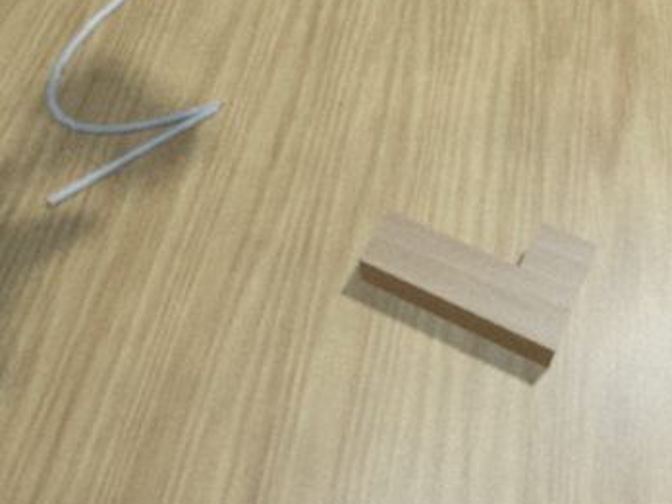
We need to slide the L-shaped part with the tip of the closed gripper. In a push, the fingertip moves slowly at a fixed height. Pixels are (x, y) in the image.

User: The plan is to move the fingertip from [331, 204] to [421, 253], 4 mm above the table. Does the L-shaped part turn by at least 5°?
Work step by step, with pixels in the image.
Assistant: In the image, it goes mostly right.
The center of mass is at [486, 282]. Projected to the push's height, it's at [485, 287].
The push's line passes through the center of mass.
Pushing right, through the center of mass, slides it with almost no turn.
Answer: No.
